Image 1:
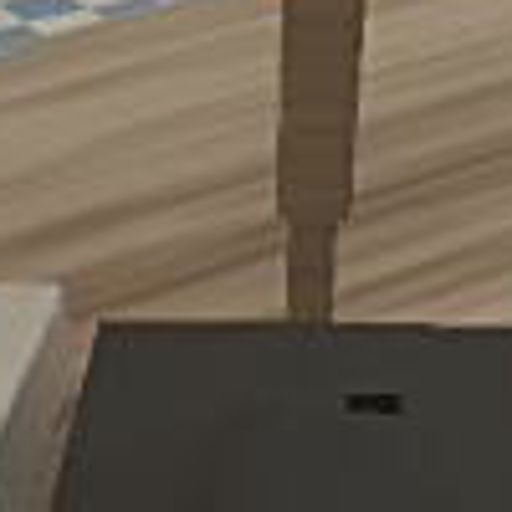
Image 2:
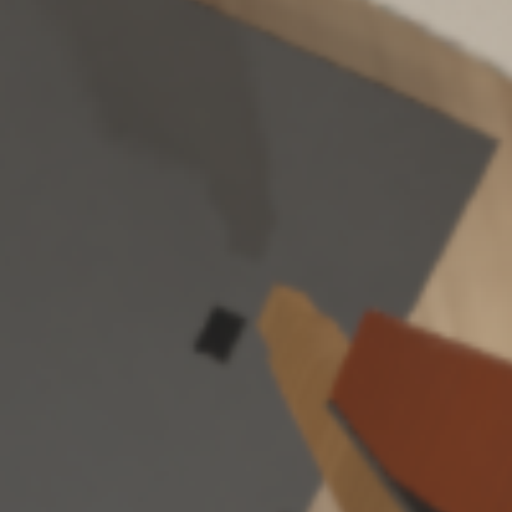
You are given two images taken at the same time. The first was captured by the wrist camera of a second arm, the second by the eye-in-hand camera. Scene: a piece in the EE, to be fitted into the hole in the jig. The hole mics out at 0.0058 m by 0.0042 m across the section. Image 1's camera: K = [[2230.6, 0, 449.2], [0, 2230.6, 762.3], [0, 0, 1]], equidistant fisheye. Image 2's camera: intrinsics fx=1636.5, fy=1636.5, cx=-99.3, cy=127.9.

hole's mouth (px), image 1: (374,402)
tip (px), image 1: (308,315)
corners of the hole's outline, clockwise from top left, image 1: (349,392), (400,393), (399,412), (348,411)
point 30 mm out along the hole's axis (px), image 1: (377,160)
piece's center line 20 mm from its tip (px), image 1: (316,151)
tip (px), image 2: (280,308)
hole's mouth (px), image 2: (220,334)
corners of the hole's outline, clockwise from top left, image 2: (214,305), (247,320), (226,363), (193,349)
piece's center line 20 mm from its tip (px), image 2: (319,373)
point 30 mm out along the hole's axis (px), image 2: (272,424)
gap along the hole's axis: 10 mm
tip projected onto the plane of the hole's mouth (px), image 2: (262,284)
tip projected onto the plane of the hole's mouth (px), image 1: (309,393)
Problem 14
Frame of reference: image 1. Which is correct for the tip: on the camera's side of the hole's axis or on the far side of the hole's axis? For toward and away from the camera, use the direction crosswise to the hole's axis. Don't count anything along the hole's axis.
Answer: far side
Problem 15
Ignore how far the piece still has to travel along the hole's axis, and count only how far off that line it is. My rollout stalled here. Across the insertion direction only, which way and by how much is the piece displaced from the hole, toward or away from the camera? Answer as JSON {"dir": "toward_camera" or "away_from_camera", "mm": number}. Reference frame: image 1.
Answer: {"dir": "away_from_camera", "mm": 2}
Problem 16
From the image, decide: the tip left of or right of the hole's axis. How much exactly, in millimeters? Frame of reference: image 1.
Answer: left, 7 mm
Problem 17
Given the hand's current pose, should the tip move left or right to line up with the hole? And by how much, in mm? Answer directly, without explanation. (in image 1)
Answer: right, 7 mm
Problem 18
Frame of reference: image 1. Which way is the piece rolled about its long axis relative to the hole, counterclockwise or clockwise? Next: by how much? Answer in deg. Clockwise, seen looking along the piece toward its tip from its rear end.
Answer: Unclear from this view: probably between 18 degrees clockwise and 10 degrees counterclockwise. I'd look again from closer, or from another side.
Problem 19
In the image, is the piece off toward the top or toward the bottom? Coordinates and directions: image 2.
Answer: Top
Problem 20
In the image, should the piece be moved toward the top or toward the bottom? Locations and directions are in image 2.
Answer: Bottom
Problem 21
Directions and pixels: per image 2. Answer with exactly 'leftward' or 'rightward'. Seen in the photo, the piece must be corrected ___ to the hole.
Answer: leftward
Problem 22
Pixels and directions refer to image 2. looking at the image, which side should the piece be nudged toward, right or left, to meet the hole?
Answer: left
